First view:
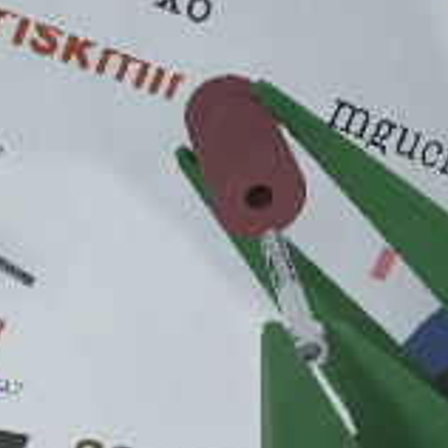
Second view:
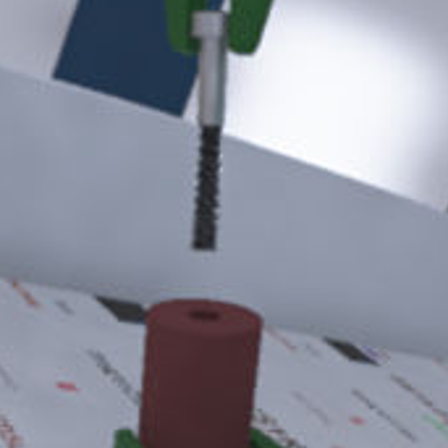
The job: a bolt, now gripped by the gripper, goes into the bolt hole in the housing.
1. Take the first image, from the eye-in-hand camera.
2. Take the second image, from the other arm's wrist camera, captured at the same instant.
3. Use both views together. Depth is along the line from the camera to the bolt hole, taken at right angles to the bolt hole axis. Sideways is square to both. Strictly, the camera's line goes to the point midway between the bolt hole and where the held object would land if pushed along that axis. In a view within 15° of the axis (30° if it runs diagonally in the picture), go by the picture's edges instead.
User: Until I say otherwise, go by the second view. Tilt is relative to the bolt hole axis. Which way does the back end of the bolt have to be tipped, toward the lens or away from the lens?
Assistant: Toward the lens
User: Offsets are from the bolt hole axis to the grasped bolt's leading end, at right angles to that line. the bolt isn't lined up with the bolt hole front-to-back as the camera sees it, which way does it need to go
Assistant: back, away from the camera
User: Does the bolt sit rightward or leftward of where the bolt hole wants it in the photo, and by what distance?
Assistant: Leftward, 1 mm
